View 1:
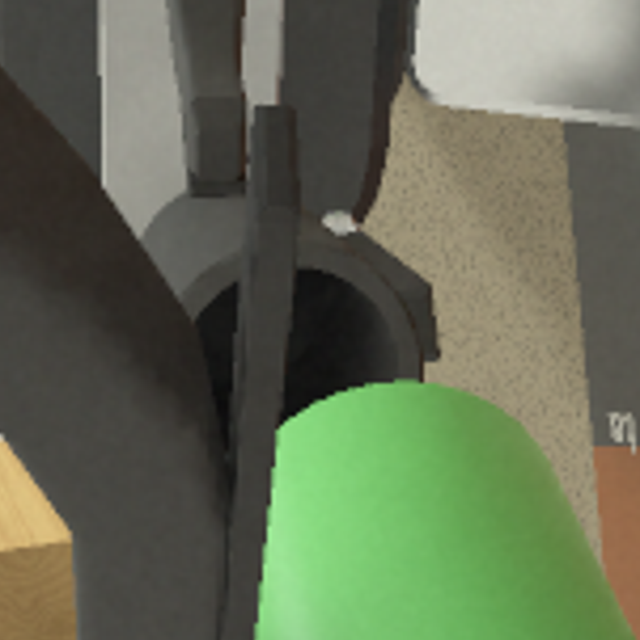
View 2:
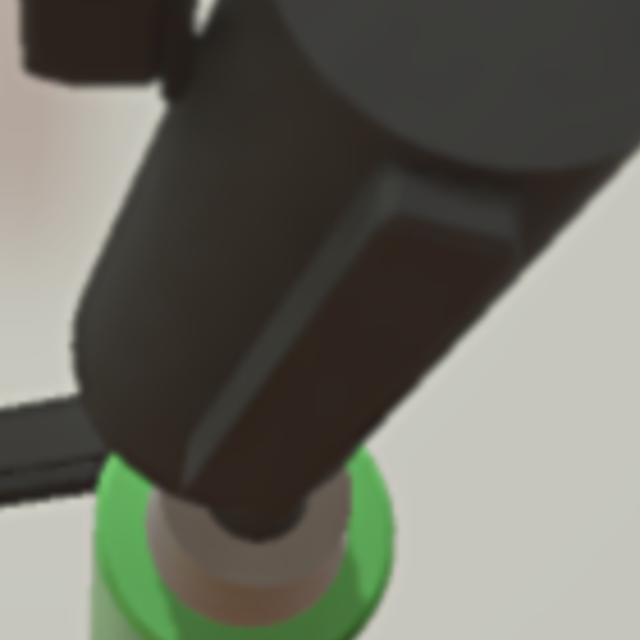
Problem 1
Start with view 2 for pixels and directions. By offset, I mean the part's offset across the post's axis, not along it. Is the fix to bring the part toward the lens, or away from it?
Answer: Toward the lens, 3.4 mm.
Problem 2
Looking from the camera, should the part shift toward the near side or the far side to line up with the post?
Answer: Near side
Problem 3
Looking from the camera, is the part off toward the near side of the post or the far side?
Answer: Far side
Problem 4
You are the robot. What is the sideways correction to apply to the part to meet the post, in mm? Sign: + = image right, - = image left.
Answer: +3.2 mm
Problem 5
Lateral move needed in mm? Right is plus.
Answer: 3.2 mm
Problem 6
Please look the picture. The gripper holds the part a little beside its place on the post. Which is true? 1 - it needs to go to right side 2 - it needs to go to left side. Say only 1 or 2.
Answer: 1
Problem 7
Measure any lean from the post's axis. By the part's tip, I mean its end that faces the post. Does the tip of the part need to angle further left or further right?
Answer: Further right
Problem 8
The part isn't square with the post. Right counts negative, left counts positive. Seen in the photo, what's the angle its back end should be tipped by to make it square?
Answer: 8.6°
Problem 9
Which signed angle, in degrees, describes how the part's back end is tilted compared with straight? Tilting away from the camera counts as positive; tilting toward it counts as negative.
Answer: +4.7°
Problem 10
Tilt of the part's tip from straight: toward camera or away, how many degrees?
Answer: Toward, 4.7°
